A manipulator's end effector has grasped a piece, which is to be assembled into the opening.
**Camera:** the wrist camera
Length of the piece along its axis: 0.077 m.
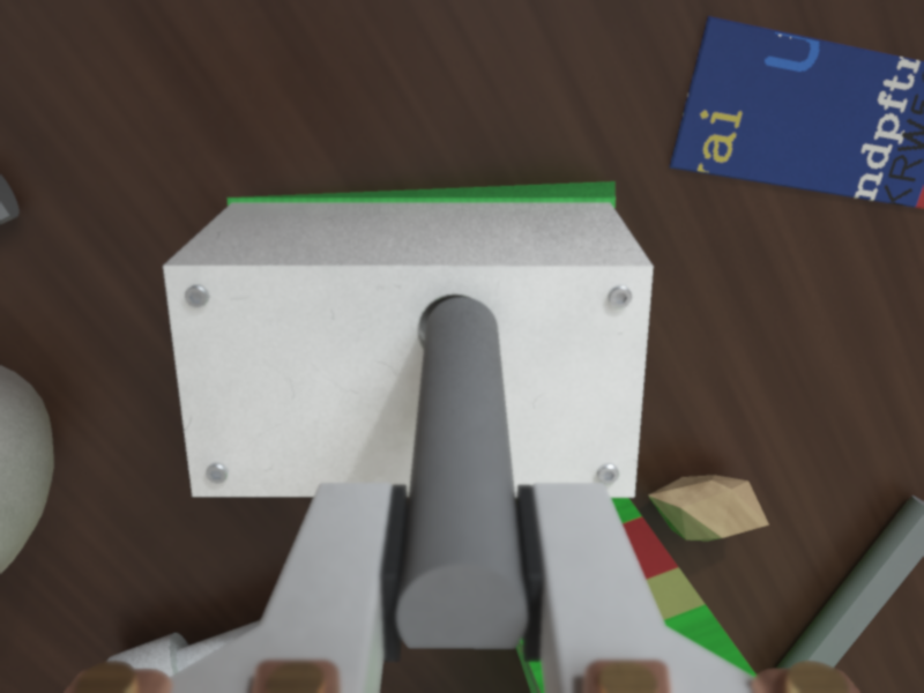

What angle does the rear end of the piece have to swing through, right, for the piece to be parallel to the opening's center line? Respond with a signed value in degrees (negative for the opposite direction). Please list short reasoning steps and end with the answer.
Tip at (461, 331)
50 mm back along its center line: (461, 476)
If it were straight, that would be at (460, 471)
The difference has a component of 1.8 px right
At about 7.91 px/mm, that's 1.8 / 7.91 = 0.2 mm
Its rear end leans asin(0.2 / 50) = 0° that way
Answer: 0

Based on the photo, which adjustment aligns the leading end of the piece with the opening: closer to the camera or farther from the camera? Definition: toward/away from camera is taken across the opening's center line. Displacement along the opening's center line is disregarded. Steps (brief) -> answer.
Tip at (461, 331), opening at (454, 330)
Gap along the axis ≈ 2.6 mm
Pushed straight in, it lands at (462, 326)
Its miss has a component of 4.2 px closer to the camera
Scale that way ≈ 5.19 px/mm
Offset = 4.2 / 5.19 = 0.8 mm
Answer: Farther

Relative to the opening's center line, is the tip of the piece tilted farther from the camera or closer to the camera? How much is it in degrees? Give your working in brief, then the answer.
Tip at (461, 331)
50 mm back along its center line: (461, 476)
If it were straight, that would be at (460, 471)
The difference has a component of 5.6 px farther from the camera
At about 6.94 px/mm, that's 5.6 / 6.94 = 0.8 mm
Its rear end leans asin(0.8 / 50) = 1° that way, so its tip points closer to the camera
Answer: 1 deg closer

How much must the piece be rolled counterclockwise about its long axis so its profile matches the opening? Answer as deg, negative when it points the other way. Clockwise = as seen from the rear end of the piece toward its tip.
1
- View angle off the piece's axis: 22 deg
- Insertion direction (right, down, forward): [0.00, -0.37, 0.93]
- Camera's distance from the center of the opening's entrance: 16.3 cm
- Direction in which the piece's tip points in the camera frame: [0.00, -0.38, 0.92]
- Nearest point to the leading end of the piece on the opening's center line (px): (454, 335)
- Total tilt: 1 deg
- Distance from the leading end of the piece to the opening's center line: 1.5 mm
